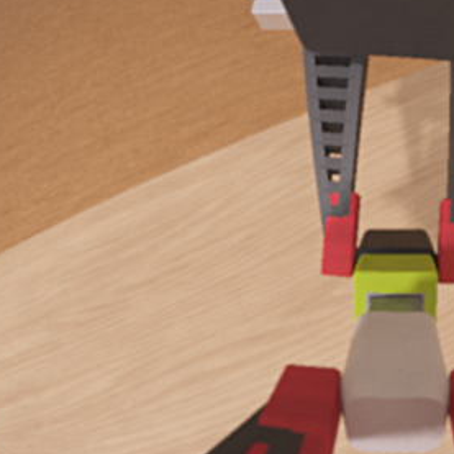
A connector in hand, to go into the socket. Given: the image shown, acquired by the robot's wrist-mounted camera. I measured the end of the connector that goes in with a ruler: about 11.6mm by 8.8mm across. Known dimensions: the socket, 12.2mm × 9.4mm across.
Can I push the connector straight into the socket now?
Yes. It's lined up and straight, so guide it straight in.
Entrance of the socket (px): [395, 309]
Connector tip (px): [395, 310]
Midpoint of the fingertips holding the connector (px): [395, 390]
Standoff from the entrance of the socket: 0 mm
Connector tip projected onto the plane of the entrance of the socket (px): [395, 309]
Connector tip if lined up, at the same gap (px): [395, 310]
